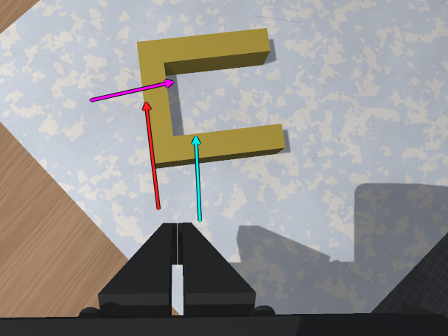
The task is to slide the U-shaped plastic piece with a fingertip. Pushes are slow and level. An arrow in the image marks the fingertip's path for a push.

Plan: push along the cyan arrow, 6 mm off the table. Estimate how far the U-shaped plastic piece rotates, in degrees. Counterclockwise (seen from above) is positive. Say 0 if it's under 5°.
0
